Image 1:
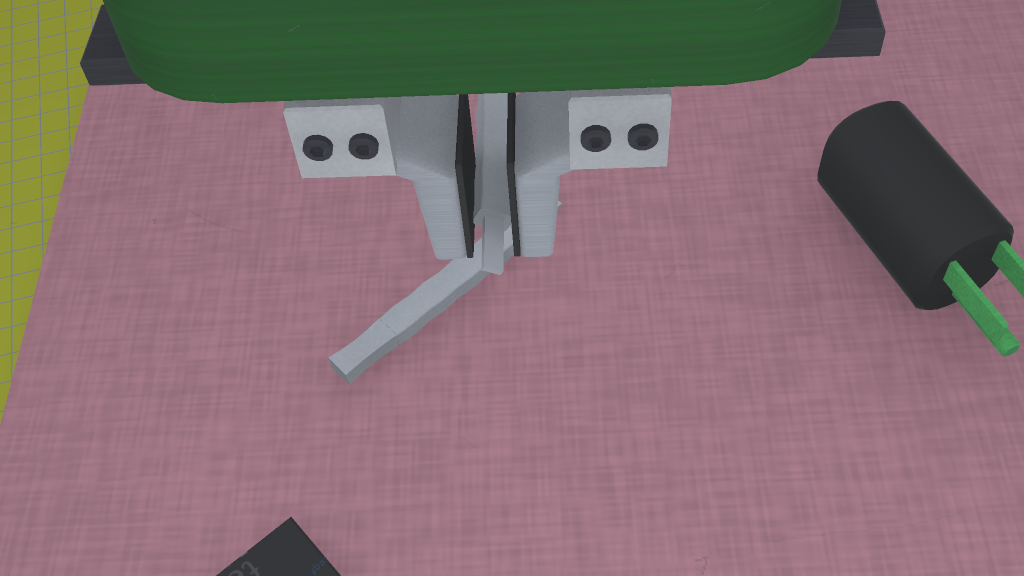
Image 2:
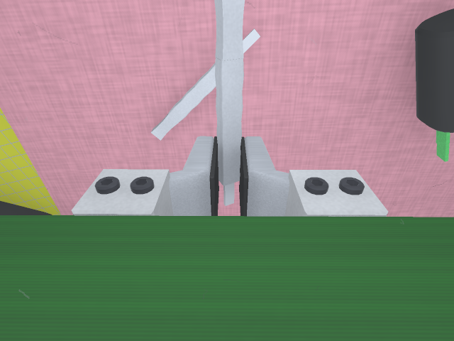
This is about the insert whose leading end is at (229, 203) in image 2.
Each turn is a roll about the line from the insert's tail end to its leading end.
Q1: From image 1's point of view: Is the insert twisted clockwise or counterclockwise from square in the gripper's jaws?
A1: Clockwise
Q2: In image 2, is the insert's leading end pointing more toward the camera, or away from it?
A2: Away
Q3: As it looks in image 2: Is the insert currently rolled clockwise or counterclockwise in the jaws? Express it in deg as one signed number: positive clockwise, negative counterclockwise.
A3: -27
